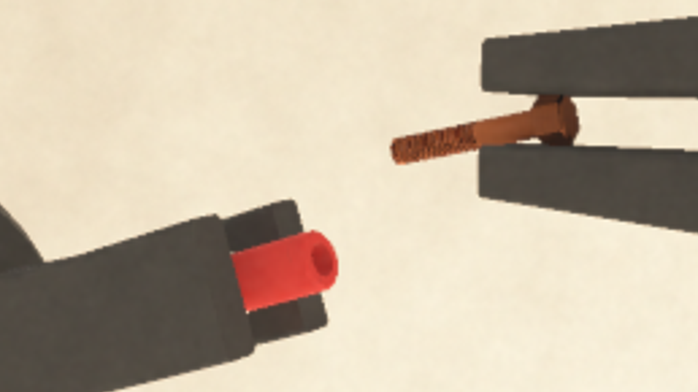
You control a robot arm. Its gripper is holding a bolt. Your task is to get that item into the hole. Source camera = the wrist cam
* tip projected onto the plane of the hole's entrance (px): (303, 181)
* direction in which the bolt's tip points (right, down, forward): [-0.86, 0.18, 0.48]
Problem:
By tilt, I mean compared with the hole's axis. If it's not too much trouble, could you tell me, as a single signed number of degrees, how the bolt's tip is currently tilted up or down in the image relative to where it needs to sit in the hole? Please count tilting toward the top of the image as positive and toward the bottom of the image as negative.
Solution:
+6°
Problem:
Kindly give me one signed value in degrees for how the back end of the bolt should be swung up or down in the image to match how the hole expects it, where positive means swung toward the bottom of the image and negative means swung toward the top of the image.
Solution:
-6°
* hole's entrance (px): (322, 259)
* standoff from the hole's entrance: 12.3 mm
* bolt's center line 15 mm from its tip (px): (526, 125)
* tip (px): (397, 151)
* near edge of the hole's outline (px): (313, 262)
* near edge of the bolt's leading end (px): (390, 153)
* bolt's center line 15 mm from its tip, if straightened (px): (523, 110)
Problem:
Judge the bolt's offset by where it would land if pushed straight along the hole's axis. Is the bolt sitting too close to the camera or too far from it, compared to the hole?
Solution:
Too far
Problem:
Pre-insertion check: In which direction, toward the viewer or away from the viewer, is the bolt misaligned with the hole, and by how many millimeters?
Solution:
Away from the viewer, 0.9 mm
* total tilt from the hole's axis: 6°
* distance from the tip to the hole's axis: 8.7 mm
